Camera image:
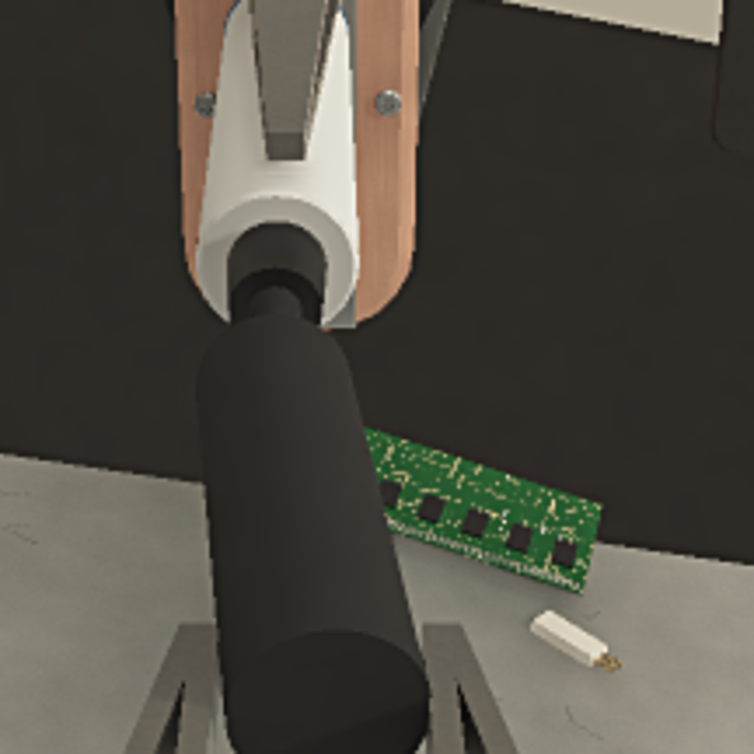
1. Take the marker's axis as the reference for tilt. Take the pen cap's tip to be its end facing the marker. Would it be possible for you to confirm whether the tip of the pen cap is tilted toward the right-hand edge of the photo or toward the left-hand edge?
It is tilted toward the left-hand edge.

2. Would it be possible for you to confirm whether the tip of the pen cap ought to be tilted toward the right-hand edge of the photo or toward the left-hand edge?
It ought to be tilted toward the right-hand edge.

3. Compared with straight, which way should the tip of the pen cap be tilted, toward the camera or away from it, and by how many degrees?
Toward the camera, 2°

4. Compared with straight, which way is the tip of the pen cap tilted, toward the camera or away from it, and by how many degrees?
Away from the camera, 2°

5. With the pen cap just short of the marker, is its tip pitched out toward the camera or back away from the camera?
Back away from the camera
